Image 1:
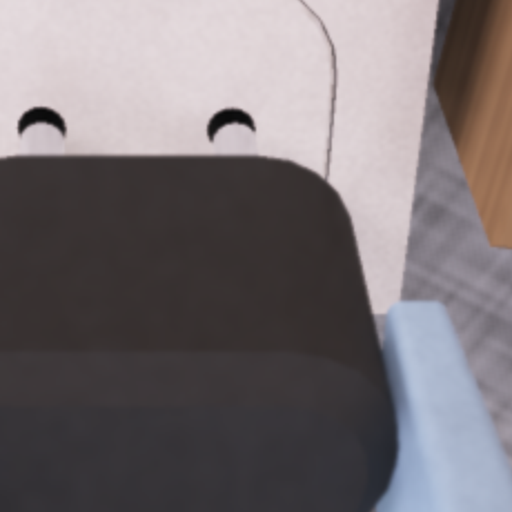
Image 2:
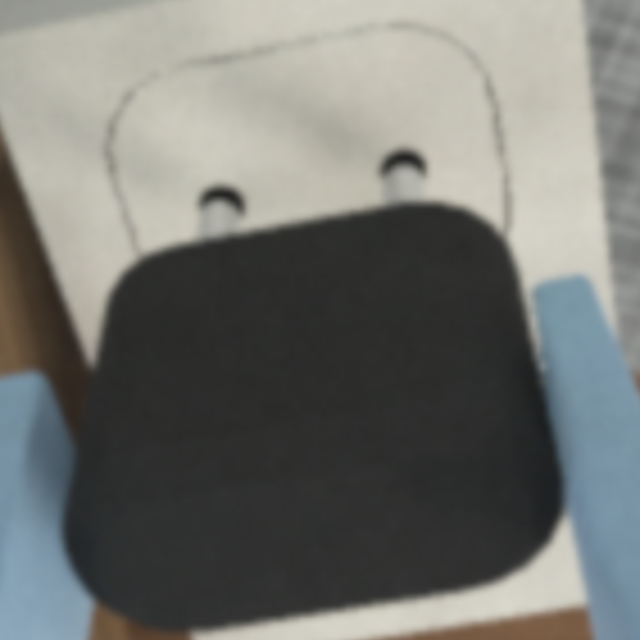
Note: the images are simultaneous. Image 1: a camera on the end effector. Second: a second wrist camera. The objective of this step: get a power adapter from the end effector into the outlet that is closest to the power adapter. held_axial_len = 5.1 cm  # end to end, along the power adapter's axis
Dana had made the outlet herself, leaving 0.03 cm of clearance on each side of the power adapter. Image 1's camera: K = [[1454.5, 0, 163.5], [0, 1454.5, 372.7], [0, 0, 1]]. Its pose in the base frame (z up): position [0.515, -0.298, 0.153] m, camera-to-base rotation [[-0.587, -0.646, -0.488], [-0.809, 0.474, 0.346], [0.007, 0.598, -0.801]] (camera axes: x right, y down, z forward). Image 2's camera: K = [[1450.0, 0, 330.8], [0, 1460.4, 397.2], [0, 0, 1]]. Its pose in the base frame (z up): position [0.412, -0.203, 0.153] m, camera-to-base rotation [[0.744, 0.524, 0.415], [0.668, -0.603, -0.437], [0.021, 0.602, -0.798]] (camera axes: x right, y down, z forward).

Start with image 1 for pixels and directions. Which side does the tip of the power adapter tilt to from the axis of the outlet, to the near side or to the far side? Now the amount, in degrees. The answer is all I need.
0°

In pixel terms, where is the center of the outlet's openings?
(136, 129)

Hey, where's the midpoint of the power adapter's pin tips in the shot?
(138, 141)

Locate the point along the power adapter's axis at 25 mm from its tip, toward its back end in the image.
(138, 279)

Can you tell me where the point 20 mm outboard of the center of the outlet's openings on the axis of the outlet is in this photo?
(134, 233)

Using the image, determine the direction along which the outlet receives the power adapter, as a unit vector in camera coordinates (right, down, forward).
[-0.01, -0.60, 0.80]

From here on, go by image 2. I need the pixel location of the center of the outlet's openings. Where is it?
(312, 188)

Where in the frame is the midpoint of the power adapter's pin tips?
(310, 200)

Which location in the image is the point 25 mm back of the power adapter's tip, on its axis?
(311, 343)

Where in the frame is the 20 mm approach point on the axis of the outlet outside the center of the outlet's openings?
(314, 296)

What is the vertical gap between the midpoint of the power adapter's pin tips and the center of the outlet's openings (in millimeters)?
2.5 mm

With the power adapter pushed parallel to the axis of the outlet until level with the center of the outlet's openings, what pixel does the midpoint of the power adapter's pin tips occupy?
(310, 188)

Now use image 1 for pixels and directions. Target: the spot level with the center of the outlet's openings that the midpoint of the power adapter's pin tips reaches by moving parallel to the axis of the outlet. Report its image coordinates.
(138, 129)
